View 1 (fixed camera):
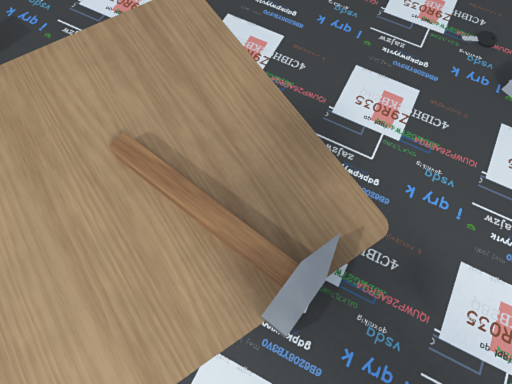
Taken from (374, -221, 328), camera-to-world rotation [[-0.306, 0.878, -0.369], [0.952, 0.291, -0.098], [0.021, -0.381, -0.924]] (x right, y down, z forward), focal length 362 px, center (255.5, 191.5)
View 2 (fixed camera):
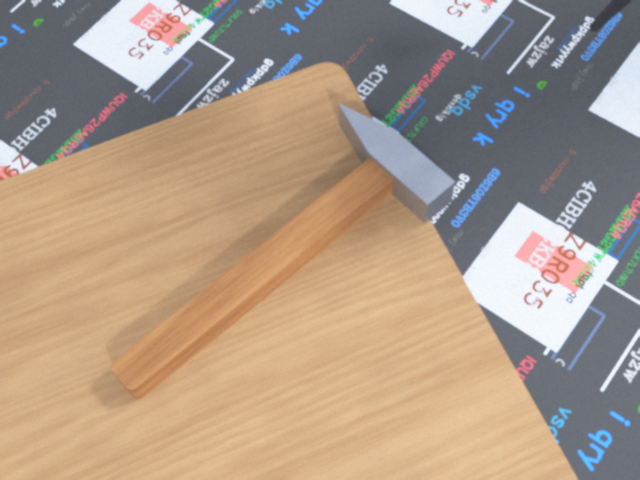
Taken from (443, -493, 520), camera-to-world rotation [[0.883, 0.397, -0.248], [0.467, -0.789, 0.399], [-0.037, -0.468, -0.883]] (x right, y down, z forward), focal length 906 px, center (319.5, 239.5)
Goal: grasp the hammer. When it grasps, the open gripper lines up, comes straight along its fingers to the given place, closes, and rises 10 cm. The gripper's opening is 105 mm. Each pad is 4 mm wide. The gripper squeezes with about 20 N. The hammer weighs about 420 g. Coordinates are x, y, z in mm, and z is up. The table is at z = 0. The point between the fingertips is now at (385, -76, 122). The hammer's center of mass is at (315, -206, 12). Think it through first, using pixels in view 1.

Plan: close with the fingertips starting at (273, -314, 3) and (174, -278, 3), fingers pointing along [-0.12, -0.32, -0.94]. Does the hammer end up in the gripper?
Open fingertips: (188, 199) and (256, 126)
Their height above the table: 3 mm
Way in: a finger hits the hammer at (191, 199).
Answer: No.
